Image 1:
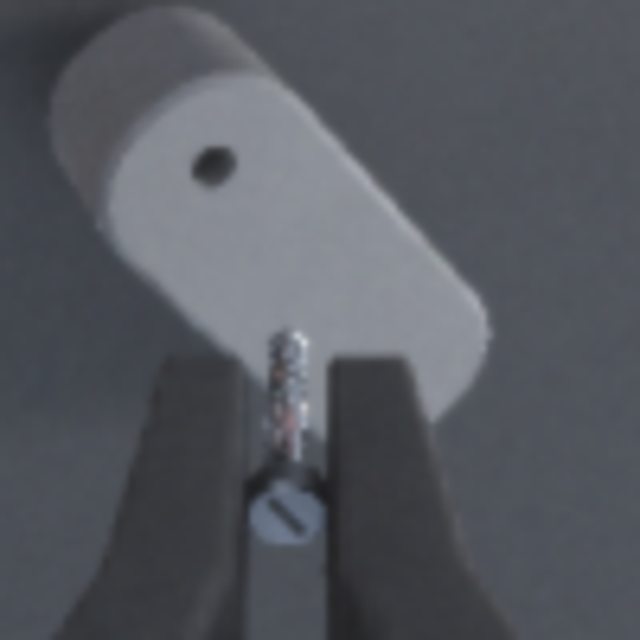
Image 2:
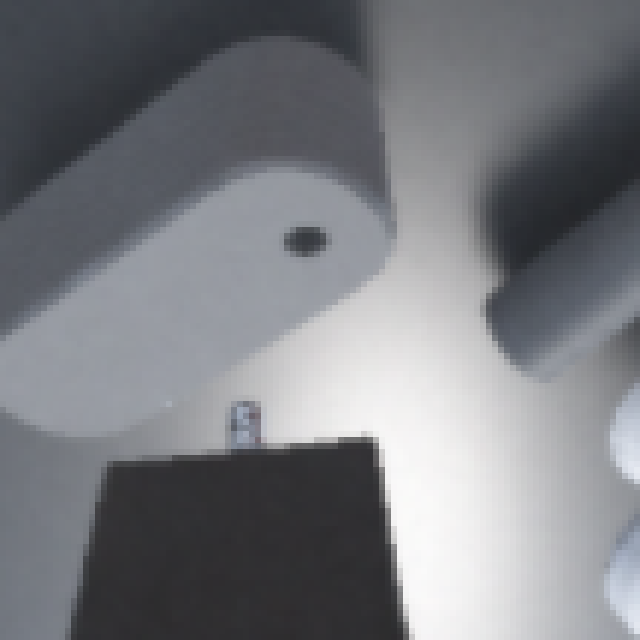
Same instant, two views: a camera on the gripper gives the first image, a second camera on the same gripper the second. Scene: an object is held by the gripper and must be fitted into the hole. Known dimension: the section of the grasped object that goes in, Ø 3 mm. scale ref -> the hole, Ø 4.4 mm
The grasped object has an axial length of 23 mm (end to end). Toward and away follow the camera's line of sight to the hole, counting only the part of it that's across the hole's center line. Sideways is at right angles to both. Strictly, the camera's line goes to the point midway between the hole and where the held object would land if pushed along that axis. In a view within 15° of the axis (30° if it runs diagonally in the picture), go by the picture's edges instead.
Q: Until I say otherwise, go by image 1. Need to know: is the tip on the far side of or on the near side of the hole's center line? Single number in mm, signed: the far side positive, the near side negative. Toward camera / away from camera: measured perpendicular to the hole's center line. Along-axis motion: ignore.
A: +4

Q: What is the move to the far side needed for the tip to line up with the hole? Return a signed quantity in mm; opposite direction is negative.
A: -4

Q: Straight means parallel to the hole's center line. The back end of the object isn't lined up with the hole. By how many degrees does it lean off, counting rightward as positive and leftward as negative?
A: -18°

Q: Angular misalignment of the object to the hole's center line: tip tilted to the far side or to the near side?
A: Far side

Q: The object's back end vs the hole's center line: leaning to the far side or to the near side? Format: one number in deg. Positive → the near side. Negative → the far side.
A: +14

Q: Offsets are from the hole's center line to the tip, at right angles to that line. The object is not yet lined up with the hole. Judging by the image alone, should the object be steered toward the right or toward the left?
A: Toward the right
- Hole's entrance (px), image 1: (214, 167)
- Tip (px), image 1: (286, 344)
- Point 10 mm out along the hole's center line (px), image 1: (254, 216)
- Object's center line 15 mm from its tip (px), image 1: (286, 451)
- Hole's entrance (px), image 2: (306, 241)
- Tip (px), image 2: (245, 412)
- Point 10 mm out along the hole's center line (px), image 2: (311, 320)
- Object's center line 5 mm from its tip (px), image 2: (245, 443)
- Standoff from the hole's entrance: 21 mm
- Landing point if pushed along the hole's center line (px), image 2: (242, 236)
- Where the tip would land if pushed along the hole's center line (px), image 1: (199, 227)

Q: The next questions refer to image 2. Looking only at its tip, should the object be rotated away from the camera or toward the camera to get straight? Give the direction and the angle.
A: Toward the camera, 22°

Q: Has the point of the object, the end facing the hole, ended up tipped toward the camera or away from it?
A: Away from it
